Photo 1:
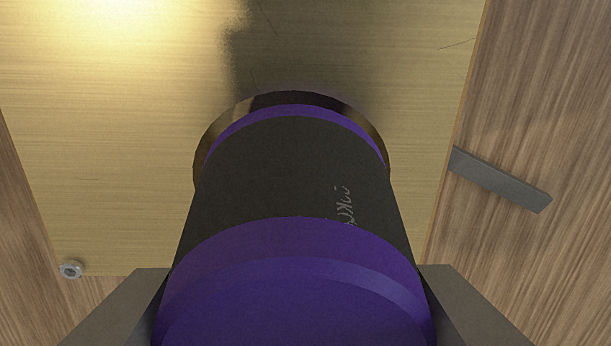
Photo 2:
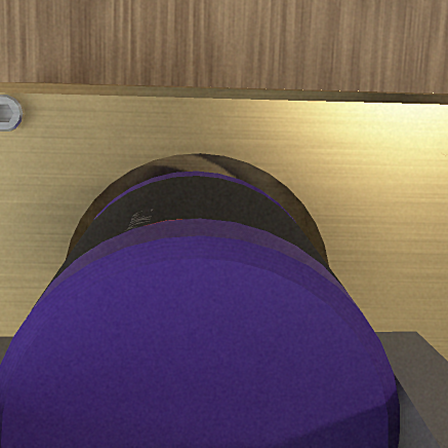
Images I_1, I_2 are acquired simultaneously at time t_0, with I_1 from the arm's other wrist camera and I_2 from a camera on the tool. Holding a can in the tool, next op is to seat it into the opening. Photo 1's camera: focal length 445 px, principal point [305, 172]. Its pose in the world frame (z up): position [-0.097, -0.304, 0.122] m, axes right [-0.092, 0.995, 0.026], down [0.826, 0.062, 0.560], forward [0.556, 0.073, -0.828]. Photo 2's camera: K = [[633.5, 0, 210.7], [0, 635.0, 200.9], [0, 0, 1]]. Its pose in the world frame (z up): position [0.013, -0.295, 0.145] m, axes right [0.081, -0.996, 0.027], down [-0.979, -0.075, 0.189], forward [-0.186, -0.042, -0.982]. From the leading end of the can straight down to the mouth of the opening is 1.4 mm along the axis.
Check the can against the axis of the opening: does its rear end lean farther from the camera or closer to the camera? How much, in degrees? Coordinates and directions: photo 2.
0°

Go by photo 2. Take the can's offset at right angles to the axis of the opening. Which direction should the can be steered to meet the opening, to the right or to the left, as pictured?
It should be steered to the right.

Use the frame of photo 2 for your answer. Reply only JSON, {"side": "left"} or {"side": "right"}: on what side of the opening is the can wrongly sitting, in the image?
{"side": "left"}
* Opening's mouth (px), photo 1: [292, 181]
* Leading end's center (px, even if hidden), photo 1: [294, 183]
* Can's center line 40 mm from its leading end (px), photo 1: [294, 303]
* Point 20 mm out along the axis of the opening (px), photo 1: [292, 231]
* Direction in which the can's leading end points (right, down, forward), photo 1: [-0.02, -0.56, 0.83]
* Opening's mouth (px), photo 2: [197, 286]
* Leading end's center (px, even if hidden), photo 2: [193, 290]
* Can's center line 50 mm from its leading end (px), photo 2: [196, 427]
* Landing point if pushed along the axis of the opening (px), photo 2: [193, 288]
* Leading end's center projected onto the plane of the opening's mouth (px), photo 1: [294, 180]
